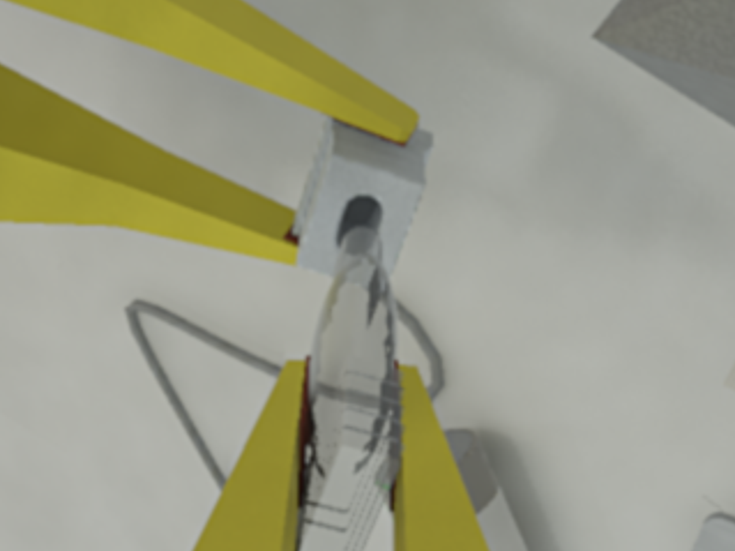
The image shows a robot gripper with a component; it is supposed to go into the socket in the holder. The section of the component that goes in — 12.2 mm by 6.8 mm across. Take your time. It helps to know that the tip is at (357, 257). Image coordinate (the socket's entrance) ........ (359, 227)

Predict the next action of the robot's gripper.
It's lined up and straight, so slide it straight in.
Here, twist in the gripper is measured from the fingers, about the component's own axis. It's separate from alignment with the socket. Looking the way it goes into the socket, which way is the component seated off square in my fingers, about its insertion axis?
Clockwise
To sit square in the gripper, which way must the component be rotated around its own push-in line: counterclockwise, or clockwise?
It must be rotated counterclockwise, by 15 degrees.
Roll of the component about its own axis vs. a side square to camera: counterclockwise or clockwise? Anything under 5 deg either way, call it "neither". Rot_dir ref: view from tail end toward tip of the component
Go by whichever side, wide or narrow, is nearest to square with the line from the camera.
clockwise
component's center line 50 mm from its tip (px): (348, 425)
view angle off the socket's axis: 25 deg
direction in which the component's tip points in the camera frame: [0.02, -0.61, 0.79]
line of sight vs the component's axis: 27 deg
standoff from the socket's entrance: 11.9 mm
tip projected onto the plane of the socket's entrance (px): (359, 227)
